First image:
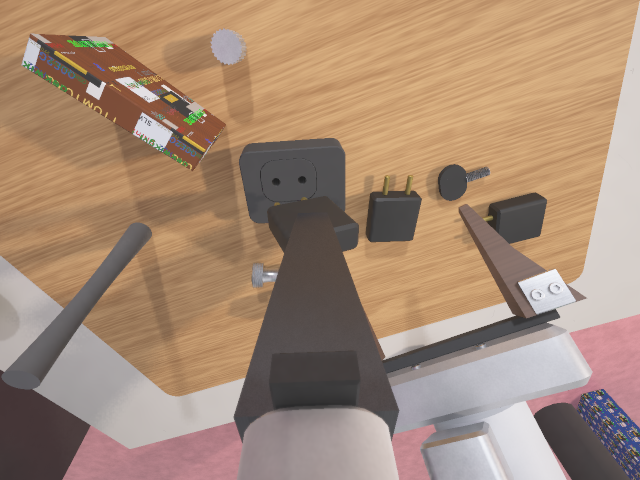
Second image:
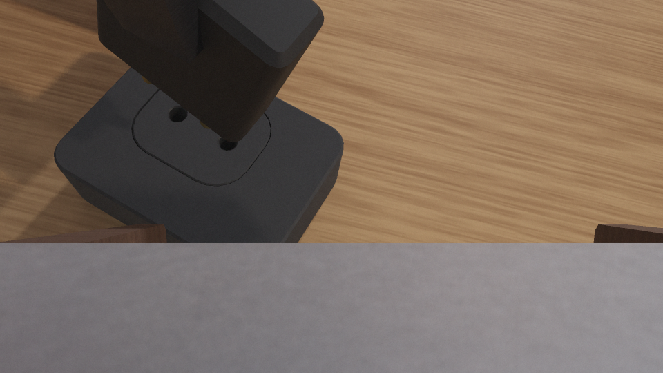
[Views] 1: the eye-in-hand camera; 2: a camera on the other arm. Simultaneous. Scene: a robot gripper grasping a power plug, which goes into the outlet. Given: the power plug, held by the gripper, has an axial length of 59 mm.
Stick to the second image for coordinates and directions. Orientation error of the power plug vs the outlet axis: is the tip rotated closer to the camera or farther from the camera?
Farther
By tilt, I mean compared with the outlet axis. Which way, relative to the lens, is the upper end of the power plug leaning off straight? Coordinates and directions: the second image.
Toward the lens
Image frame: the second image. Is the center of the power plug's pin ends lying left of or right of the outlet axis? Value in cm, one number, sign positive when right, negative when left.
-0.4
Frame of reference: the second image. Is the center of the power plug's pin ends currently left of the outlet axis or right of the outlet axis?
Left
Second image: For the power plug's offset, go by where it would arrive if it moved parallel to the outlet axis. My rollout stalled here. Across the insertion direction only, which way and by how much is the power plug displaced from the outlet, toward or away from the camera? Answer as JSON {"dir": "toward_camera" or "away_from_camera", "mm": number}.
{"dir": "toward_camera", "mm": 4}
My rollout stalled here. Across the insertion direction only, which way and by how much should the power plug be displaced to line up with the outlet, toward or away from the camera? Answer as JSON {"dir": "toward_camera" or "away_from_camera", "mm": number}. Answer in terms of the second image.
{"dir": "away_from_camera", "mm": 4}
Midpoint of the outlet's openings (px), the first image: x=289, y=181
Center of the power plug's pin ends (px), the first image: x=290, y=202
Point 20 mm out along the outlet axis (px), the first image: x=288, y=192
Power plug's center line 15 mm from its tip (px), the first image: x=297, y=211
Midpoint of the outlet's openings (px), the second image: x=202, y=128
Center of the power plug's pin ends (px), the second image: x=179, y=100
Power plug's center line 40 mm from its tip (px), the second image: x=201, y=20
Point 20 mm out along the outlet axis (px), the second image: x=193, y=90
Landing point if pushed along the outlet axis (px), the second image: x=191, y=142
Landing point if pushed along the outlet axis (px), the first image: x=290, y=188
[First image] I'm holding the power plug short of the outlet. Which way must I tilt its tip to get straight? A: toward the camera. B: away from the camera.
A
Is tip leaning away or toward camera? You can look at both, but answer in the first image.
away
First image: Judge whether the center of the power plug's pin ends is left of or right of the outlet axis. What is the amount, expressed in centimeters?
Right, 0.1 cm
